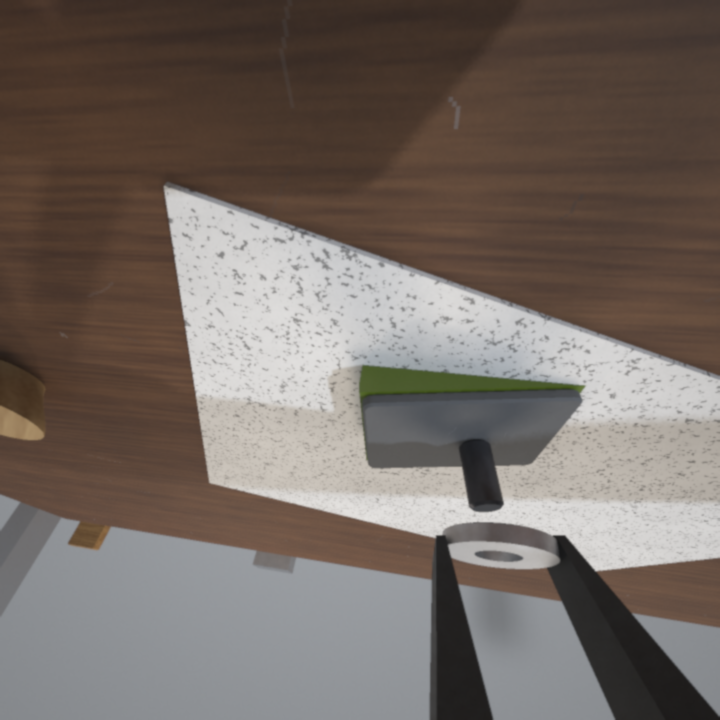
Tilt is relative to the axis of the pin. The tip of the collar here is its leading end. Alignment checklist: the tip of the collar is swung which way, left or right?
right
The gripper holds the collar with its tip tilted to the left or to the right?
The tip is tilted to the right.
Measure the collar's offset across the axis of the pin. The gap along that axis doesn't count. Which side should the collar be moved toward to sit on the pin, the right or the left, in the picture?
left
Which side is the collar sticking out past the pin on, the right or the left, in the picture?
right
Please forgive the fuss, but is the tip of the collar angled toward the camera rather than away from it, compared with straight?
No
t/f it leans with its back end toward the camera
true
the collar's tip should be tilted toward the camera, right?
yes
